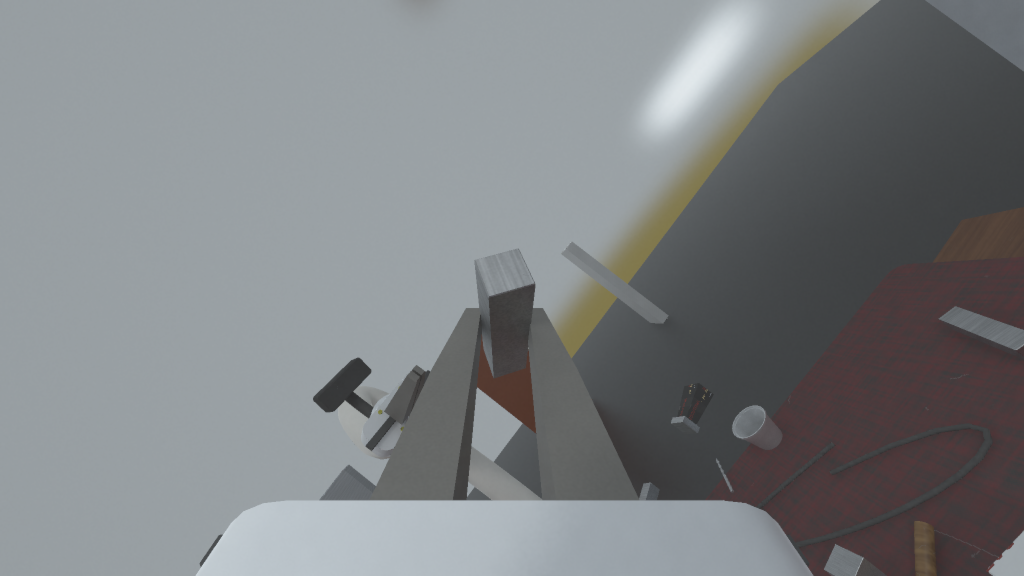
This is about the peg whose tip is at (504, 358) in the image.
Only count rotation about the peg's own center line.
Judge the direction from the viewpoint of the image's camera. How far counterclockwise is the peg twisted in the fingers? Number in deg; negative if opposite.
19
